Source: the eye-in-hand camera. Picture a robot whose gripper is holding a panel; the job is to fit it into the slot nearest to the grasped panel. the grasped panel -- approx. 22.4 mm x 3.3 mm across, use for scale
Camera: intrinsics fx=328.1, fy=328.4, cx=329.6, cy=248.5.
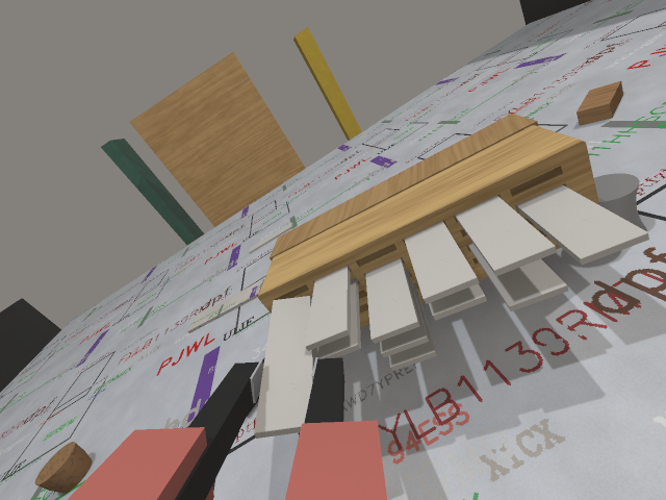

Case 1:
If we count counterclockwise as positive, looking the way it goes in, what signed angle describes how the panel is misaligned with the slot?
-25°

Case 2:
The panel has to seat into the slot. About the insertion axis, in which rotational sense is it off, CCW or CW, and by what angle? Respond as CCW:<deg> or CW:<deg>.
CW:25

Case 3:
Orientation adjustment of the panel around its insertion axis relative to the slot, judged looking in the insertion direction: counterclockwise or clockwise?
counterclockwise

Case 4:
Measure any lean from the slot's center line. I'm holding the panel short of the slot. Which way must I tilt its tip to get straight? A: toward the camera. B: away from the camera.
A

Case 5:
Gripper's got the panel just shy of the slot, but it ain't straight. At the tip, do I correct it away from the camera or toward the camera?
Toward

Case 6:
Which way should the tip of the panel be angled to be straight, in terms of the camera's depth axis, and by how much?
Toward the camera, 6°

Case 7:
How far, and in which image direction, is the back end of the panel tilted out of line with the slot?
6° to the right
